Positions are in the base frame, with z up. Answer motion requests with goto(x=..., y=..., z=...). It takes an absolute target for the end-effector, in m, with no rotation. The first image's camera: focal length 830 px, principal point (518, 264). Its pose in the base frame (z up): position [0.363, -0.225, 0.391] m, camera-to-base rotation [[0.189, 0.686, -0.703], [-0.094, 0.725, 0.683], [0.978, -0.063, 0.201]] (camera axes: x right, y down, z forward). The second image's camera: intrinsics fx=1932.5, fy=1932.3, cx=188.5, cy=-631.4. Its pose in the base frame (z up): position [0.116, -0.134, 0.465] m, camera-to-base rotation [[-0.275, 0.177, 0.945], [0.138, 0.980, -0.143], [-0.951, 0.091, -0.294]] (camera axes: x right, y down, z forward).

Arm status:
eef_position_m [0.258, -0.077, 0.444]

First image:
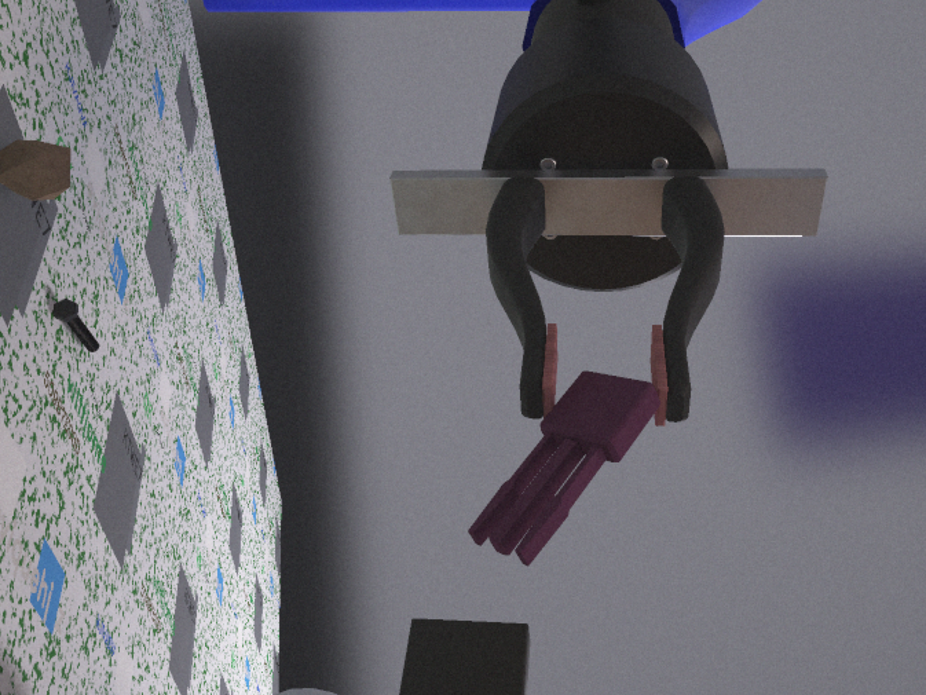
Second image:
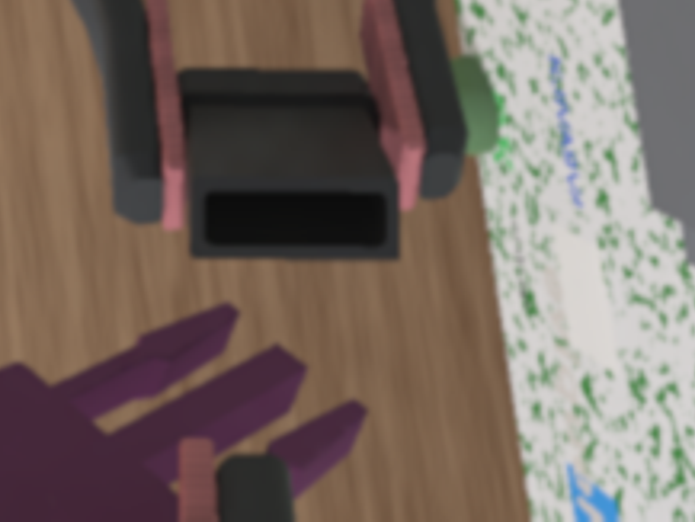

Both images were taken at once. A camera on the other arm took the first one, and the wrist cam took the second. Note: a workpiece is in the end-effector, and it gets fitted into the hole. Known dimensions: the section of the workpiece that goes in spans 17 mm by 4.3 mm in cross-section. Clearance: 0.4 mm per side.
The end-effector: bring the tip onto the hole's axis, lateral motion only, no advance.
goto(x=0.257, y=-0.084, z=0.441)
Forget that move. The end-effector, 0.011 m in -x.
goto(x=0.247, y=-0.077, z=0.444)
